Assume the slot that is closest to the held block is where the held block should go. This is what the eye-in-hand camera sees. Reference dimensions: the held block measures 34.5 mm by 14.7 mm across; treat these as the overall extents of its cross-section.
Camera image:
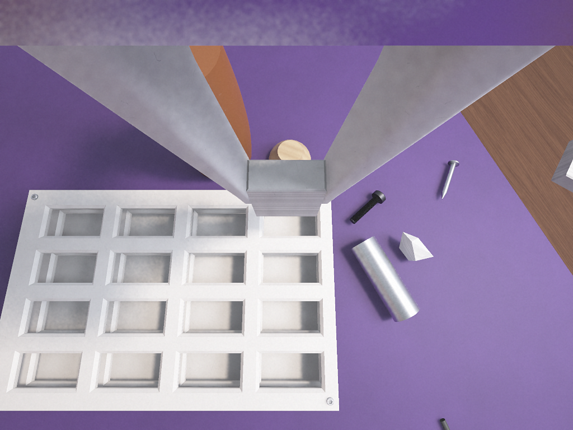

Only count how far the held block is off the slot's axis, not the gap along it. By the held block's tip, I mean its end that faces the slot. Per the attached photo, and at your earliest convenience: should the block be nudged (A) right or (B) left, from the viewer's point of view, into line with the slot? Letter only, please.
A
